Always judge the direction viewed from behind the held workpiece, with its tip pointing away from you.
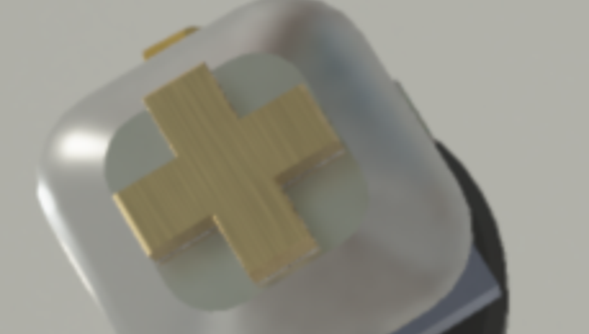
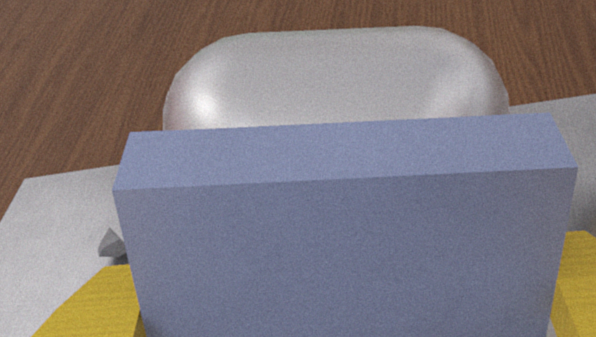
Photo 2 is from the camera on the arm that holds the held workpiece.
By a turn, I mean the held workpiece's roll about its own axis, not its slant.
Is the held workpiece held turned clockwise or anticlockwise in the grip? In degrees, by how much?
Clockwise, 2°
